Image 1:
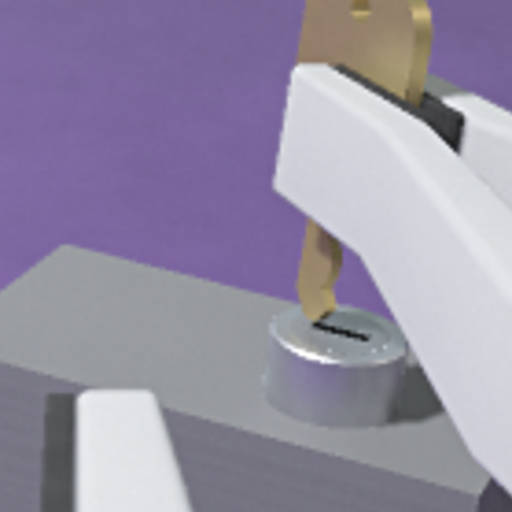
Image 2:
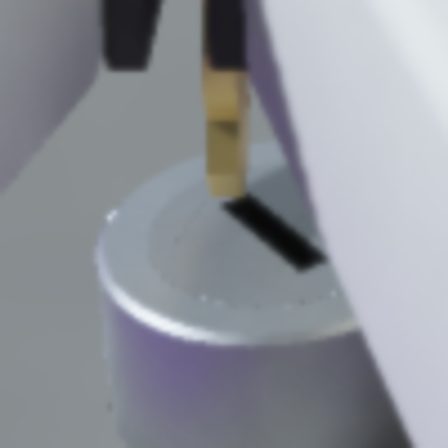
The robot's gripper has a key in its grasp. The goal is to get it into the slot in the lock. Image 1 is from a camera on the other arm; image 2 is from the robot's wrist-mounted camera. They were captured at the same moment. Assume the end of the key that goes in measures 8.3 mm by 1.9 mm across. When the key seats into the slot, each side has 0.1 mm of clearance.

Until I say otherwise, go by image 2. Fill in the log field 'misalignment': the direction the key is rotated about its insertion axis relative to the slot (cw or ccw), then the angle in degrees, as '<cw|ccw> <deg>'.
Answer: cw 37
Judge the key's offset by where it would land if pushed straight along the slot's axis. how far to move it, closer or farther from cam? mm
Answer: closer, 3.4 mm
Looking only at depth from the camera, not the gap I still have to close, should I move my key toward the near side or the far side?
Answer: Toward the near side.
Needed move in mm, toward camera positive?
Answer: 3.4 mm
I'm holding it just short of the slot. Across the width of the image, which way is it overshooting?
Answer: To the left.
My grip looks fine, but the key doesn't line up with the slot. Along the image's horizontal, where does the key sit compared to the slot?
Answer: To the left of it.
